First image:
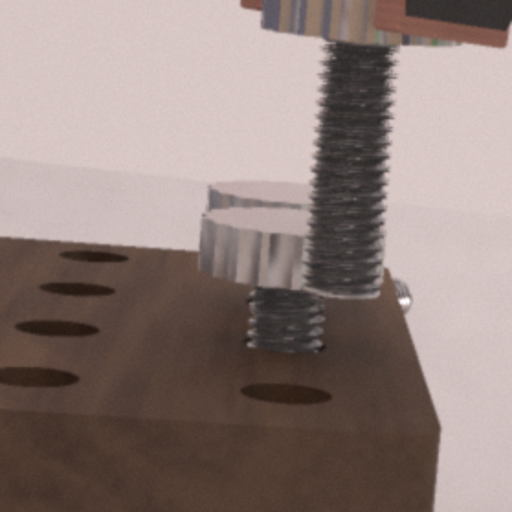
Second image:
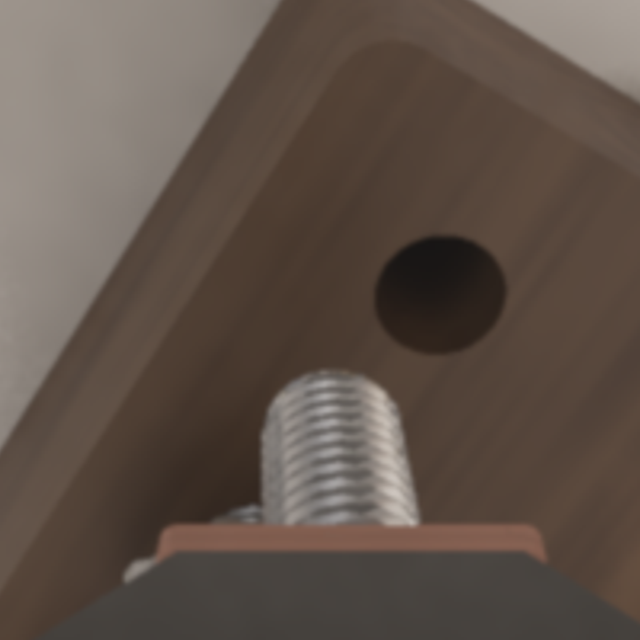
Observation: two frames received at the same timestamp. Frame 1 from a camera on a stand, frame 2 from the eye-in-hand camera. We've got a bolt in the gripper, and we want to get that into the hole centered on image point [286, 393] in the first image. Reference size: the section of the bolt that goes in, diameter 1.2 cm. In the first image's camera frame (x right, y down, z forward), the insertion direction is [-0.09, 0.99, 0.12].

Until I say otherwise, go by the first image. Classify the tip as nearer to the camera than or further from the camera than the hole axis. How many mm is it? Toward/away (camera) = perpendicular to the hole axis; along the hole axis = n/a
Further, 10.9 mm
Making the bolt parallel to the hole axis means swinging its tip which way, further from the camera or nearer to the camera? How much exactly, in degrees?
0°
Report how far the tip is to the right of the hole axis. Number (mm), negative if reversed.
6.4
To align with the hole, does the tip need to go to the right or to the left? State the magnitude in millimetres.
Left, 6.4 mm
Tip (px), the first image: (339, 293)
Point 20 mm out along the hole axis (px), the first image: (297, 253)
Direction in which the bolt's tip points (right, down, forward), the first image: [-0.09, 0.99, 0.12]
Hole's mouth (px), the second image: (440, 295)
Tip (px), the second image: (331, 426)
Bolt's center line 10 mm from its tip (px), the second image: (338, 498)
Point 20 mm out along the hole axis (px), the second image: (476, 412)
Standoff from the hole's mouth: 13.0 mm
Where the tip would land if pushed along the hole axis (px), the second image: (323, 349)
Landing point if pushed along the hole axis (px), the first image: (332, 380)
